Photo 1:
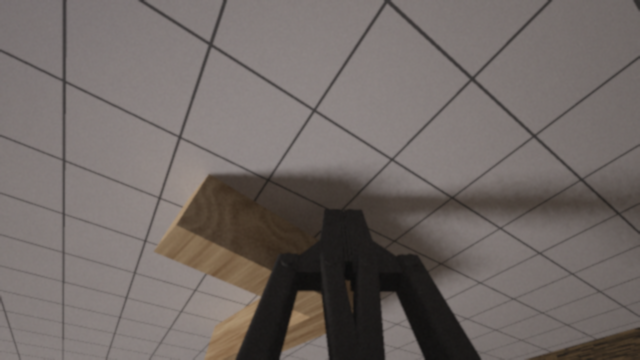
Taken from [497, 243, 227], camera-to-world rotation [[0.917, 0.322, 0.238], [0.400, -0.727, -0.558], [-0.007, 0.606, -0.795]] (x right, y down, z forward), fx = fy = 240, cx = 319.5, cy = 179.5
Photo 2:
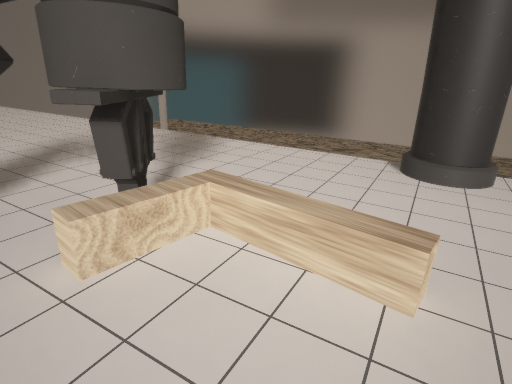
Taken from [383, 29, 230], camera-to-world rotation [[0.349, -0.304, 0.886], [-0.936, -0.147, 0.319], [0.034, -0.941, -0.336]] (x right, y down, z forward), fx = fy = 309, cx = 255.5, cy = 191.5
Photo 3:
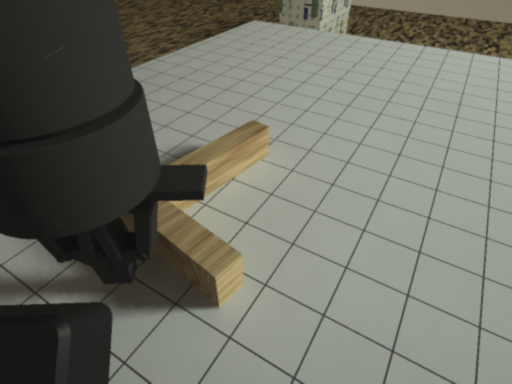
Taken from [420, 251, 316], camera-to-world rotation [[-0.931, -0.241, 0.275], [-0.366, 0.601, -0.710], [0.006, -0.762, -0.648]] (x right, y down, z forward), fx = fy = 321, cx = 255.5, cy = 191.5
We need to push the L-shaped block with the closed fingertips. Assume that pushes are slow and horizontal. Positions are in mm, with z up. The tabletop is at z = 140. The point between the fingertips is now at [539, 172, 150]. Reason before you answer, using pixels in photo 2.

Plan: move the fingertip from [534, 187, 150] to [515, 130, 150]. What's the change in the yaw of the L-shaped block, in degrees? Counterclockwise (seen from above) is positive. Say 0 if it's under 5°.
Center of mass: [235, 222]
Path: [112, 200] to [166, 227]
Looking along the push, its line passes 24 mm right of the center of mass.
Pushing on the right turns it counterclockwise.
Answer: 17
